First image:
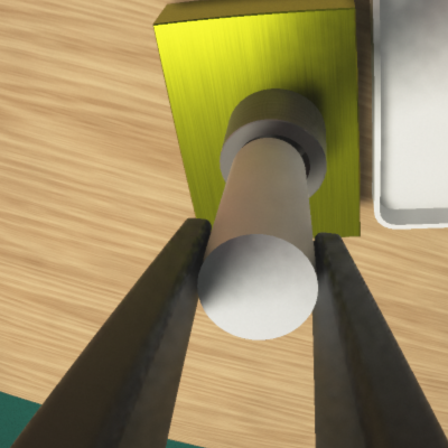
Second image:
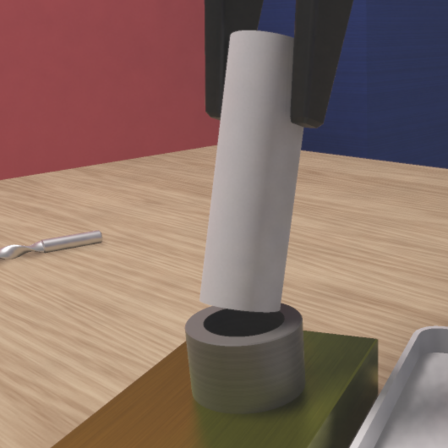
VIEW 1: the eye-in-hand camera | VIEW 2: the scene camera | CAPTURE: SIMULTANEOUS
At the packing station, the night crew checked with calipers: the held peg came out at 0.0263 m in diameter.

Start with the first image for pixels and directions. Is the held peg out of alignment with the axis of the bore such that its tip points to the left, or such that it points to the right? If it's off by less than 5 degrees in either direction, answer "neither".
neither
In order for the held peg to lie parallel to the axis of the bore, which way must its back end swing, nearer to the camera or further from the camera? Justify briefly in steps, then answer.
Tip at (268, 174)
50 mm back along its center line: (263, 229)
If it were straight, that would be at (255, 274)
The difference has a component of 40.0 px nearer to the camera
At about 2.65 px/mm, that's 40.0 / 2.65 = 15.1 mm
Its back end leans asin(15.1 / 50) = 18° that way, so its tip points further from the camera
=> Further
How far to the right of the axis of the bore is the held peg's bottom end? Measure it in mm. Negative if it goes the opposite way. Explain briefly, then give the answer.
Tip at (268, 174), bore at (272, 166)
Gap along the axis ≈ 5.2 mm
Pushed straight in, it lands at (269, 165)
Its miss has a component of 3.7 px to the left
Scale that way ≈ 2.79 px/mm
Offset = 3.7 / 2.79 = 1.3 mm
=> -1.3
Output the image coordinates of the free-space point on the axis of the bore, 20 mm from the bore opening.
(269, 200)
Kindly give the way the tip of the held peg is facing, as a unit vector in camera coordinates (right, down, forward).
[0.03, -0.39, 0.92]
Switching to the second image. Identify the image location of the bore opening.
(244, 320)
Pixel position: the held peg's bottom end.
(240, 304)
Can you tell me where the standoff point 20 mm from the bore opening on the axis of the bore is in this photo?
(239, 262)
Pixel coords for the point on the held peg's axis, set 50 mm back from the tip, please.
(259, 151)
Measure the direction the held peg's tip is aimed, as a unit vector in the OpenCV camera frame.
[-0.14, 0.98, 0.11]
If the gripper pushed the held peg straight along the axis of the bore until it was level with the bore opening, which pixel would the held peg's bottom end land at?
(241, 319)
